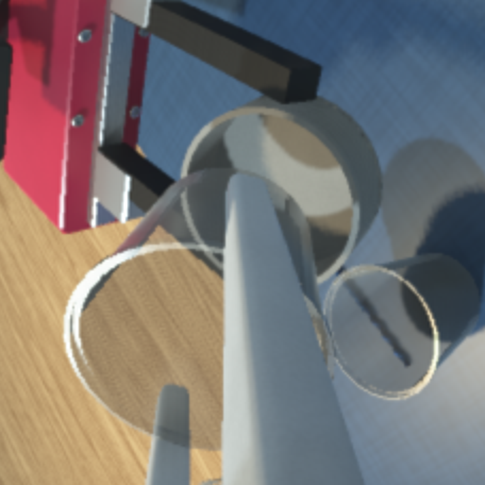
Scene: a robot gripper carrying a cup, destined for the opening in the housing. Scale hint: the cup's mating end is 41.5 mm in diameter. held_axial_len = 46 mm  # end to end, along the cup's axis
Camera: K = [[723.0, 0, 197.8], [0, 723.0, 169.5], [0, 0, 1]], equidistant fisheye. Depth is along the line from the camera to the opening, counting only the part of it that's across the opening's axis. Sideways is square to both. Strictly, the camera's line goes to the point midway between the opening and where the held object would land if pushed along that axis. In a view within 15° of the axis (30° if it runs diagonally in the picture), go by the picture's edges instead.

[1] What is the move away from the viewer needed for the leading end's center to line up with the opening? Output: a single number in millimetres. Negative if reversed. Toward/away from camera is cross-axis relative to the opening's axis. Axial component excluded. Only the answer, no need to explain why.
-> -3.3
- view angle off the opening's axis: 31.6°
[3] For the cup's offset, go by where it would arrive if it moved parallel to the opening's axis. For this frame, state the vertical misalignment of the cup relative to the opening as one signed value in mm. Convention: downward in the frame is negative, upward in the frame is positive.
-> -1.7 mm
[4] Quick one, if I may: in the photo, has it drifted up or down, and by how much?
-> Down, 1.7 mm
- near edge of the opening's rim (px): (329, 150)
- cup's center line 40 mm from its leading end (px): (200, 341)
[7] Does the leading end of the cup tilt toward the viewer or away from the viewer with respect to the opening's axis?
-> away
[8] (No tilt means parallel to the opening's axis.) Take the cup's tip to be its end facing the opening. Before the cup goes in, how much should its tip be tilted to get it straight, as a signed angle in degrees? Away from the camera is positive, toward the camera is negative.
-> -7.5°
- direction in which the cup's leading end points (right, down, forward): [0.19, -0.45, 0.88]
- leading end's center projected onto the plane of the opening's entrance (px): (261, 214)
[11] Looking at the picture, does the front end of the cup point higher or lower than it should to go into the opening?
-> higher
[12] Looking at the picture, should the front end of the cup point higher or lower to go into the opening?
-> lower
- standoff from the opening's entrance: 19.5 mm
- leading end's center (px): (229, 240)
